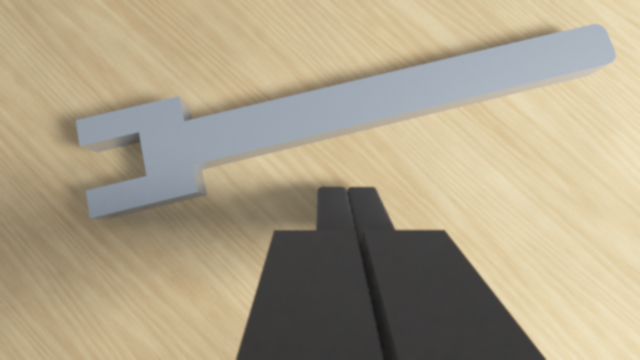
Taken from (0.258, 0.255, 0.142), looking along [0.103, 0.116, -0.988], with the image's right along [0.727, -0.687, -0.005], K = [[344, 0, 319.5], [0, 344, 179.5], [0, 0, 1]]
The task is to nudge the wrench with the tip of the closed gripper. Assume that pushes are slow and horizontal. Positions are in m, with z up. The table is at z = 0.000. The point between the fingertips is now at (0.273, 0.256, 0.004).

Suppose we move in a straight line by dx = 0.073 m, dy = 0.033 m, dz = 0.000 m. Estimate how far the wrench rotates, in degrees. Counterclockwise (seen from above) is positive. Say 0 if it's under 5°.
19
